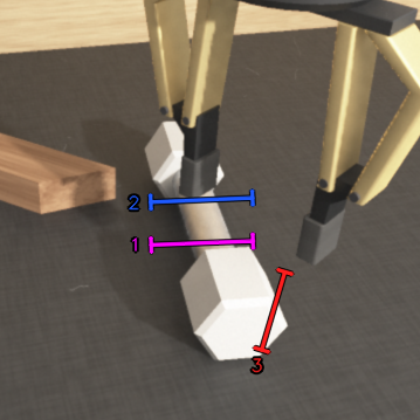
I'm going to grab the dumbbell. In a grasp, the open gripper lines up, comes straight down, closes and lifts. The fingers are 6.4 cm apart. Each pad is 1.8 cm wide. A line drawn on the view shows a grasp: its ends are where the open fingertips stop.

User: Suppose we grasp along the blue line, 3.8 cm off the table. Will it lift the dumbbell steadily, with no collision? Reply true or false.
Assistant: false
